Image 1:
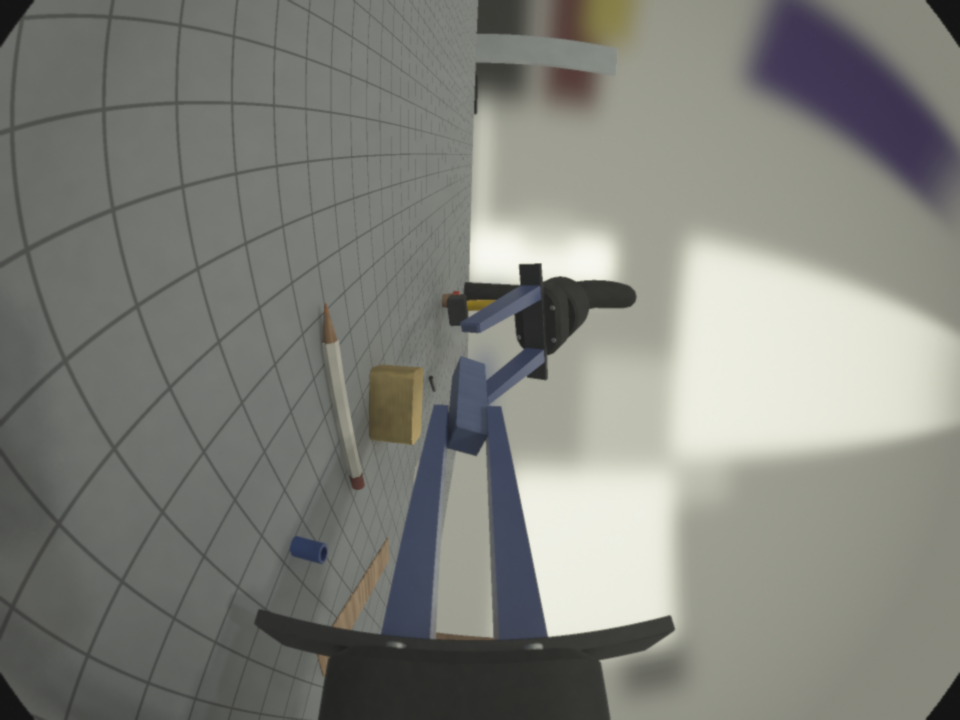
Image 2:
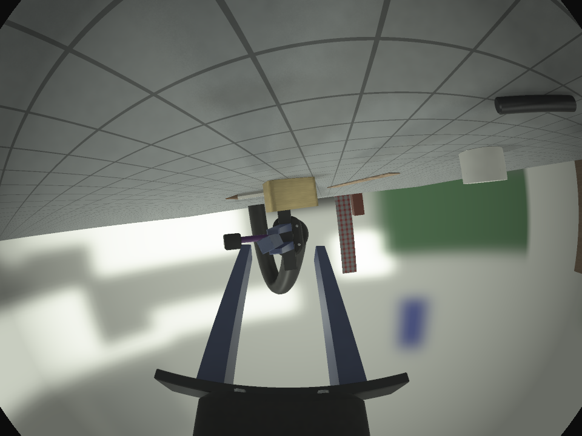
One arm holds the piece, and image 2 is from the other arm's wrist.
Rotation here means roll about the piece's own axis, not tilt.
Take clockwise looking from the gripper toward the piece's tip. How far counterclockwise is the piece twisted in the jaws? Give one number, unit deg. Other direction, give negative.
-19
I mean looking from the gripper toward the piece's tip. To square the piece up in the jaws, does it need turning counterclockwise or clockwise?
Counterclockwise
